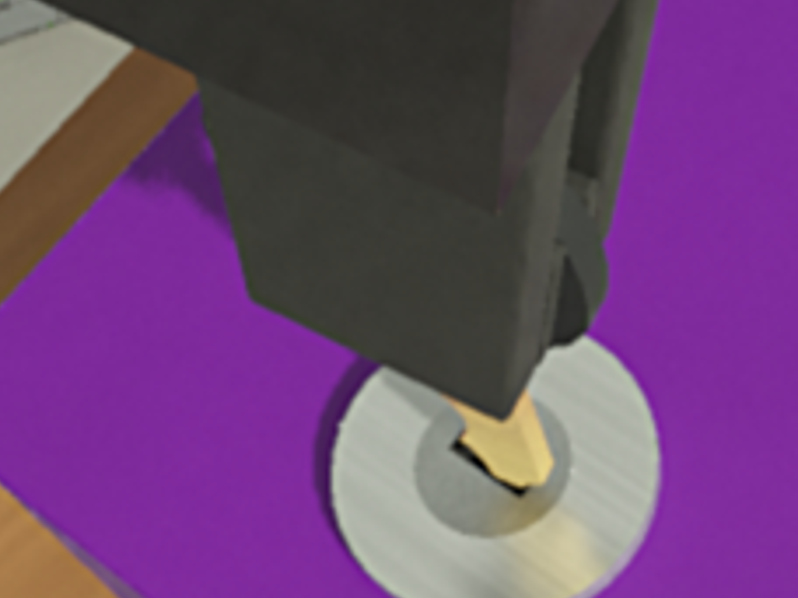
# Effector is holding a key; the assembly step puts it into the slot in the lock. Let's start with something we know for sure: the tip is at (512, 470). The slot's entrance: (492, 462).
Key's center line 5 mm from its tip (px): (502, 446)
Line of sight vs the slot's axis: 25.0°
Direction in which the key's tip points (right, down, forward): [0.19, 0.42, 0.89]
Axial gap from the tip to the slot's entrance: 2 mm
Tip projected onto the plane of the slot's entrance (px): (516, 481)
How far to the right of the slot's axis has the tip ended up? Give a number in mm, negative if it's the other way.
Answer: 1
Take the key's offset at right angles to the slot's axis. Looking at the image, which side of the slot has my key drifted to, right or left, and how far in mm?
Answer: Right, 1 mm
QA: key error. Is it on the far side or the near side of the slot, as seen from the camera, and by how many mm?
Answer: Near side, 2 mm
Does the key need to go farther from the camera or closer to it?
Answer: Farther from the camera, by 2 mm.
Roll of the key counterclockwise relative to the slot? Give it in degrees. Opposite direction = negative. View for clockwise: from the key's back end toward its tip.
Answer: 11.6
